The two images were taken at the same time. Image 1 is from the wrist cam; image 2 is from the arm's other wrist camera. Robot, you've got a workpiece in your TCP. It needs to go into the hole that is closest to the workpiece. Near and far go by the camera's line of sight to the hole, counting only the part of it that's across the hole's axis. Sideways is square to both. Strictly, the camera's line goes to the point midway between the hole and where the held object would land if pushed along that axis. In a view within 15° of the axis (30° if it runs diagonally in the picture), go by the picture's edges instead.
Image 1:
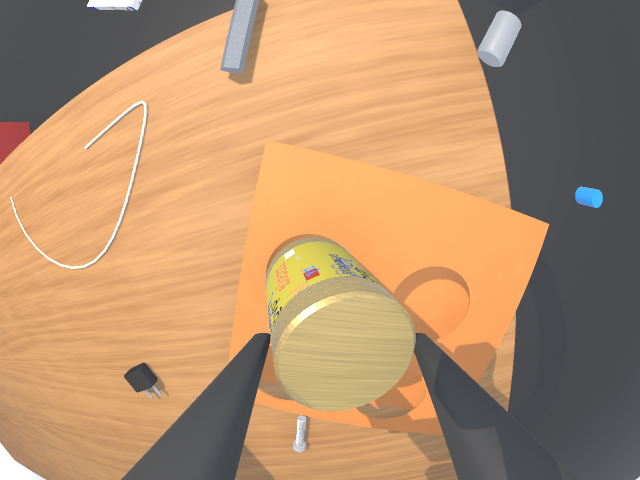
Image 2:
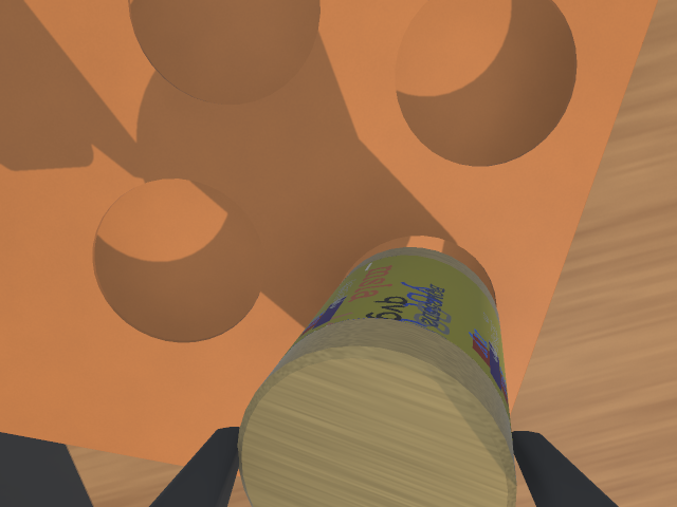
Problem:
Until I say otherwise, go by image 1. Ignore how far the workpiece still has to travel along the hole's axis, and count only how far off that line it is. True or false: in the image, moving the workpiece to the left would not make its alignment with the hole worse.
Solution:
True
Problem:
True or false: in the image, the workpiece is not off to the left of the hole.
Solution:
True
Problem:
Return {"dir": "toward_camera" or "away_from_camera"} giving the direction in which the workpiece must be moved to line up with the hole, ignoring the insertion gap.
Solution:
{"dir": "away_from_camera"}
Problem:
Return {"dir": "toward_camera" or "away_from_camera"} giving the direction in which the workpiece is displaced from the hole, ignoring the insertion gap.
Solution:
{"dir": "toward_camera"}
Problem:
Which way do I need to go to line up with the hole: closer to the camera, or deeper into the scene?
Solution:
Deeper into the scene.
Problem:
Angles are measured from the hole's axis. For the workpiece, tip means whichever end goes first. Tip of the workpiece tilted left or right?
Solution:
Left
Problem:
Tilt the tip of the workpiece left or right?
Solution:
Right
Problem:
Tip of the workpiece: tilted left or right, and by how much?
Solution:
Left by 15°
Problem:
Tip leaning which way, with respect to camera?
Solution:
Away from the camera.
